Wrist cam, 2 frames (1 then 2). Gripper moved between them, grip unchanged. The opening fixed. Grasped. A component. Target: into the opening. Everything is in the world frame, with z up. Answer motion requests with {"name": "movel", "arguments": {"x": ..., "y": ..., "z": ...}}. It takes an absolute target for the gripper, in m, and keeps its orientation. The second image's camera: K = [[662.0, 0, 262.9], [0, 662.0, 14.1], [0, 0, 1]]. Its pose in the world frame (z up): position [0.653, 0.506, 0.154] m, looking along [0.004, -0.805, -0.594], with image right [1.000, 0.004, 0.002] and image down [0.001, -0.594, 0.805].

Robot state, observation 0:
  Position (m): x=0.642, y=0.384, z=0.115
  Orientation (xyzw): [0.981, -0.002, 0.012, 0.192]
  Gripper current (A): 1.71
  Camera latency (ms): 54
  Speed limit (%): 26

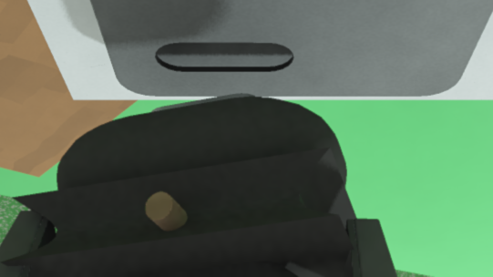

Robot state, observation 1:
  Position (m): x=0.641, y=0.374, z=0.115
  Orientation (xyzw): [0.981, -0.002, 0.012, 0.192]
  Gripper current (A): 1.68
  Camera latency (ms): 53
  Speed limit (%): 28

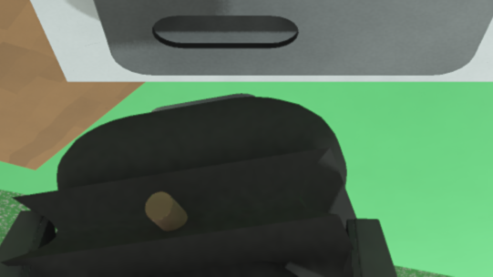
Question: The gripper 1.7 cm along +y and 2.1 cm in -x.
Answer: {"name": "movel", "arguments": {"x": 0.620, "y": 0.391, "z": 0.115}}
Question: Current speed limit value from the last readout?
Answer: 28%
